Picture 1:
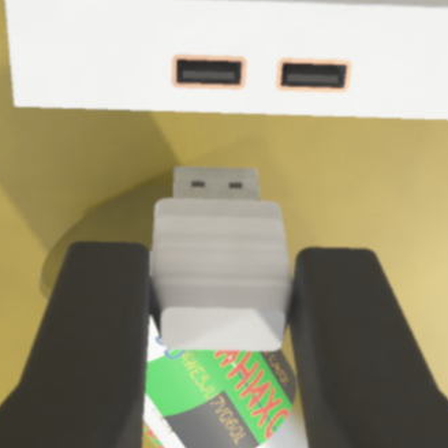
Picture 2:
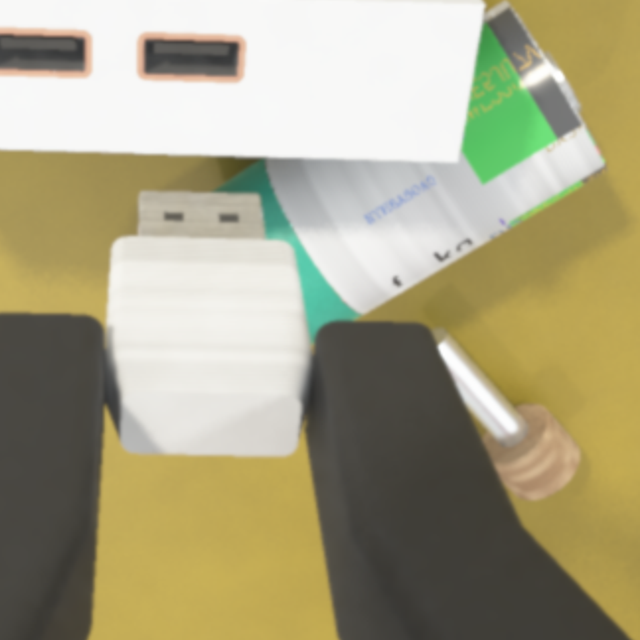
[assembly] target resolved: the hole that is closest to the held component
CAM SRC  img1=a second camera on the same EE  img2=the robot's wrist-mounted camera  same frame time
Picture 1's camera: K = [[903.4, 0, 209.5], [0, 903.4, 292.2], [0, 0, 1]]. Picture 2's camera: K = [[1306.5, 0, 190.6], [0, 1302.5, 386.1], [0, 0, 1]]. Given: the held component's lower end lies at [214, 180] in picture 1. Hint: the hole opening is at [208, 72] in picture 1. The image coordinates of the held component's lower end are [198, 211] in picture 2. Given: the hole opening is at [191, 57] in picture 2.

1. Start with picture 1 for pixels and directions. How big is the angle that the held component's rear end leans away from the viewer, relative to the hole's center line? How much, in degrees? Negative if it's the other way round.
0.0
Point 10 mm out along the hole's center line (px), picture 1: [209, 92]
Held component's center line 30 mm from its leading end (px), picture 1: [221, 296]
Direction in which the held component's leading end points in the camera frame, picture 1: [-0.02, -0.56, 0.83]
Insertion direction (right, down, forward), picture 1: [-0.02, -0.56, 0.83]
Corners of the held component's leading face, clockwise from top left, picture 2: [139, 189], [259, 193], [256, 233], [138, 230]
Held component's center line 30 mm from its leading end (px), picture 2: [207, 377]
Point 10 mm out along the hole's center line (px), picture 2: [192, 86]
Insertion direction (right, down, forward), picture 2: [-0.02, -0.56, 0.83]
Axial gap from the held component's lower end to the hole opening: 44.1 mm
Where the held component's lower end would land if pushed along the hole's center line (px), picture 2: [190, 57]
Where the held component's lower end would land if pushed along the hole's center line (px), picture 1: [209, 72]
